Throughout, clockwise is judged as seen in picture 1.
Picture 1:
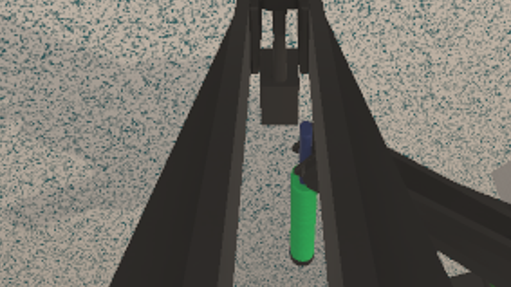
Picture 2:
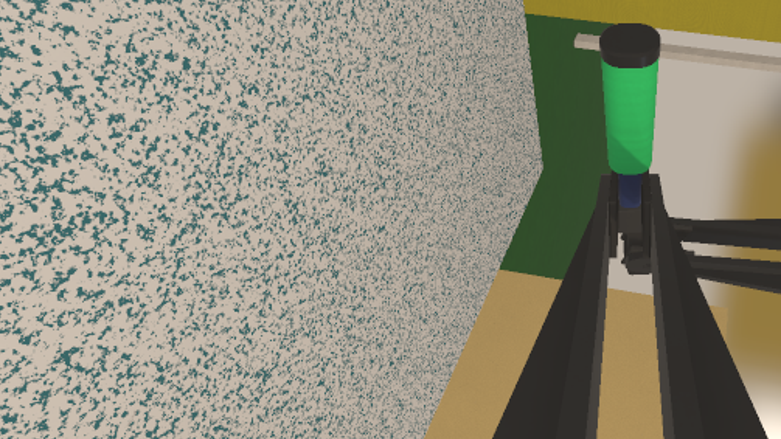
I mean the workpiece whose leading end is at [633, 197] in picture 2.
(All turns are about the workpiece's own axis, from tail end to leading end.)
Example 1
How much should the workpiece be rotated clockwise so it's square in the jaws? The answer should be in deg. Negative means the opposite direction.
0
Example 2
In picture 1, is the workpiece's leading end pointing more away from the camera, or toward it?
away
